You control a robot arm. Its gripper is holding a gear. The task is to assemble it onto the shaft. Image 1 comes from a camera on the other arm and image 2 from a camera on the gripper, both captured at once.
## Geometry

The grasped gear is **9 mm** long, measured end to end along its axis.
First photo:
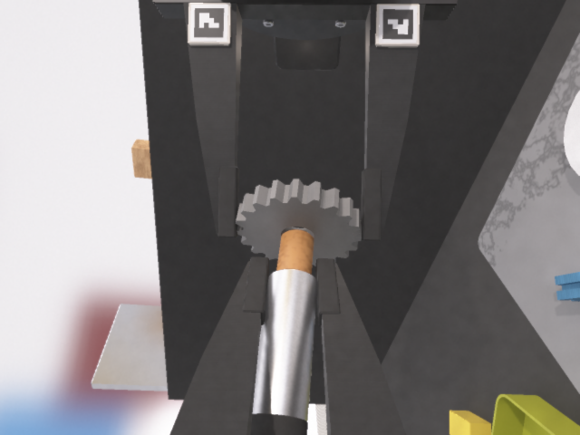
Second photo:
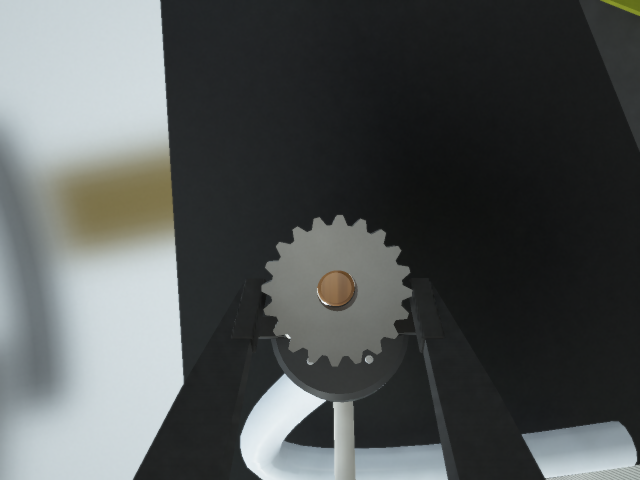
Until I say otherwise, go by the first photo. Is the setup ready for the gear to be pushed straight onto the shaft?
Yes. It's lined up and straight, so guide it straight on.

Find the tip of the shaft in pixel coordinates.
[297, 236]

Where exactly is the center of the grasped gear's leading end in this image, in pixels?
[297, 236]

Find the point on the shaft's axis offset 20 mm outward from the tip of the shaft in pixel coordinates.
[302, 198]

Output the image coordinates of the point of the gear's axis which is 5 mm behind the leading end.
[298, 226]

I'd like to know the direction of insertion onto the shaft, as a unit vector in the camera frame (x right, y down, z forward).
[-0.09, 0.82, -0.57]

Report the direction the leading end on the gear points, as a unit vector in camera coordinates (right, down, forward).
[-0.09, 0.81, -0.57]

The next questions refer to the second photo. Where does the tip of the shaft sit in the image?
[336, 287]

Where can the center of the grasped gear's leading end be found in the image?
[335, 288]

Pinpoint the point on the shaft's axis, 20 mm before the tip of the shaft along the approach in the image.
[339, 294]

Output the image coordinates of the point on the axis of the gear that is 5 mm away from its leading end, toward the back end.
[336, 289]

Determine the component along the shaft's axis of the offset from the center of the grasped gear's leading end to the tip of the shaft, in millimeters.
0.3 mm

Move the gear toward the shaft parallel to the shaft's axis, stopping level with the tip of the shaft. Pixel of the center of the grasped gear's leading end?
[335, 288]

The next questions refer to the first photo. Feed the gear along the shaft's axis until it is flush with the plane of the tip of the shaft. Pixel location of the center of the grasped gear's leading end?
[297, 236]
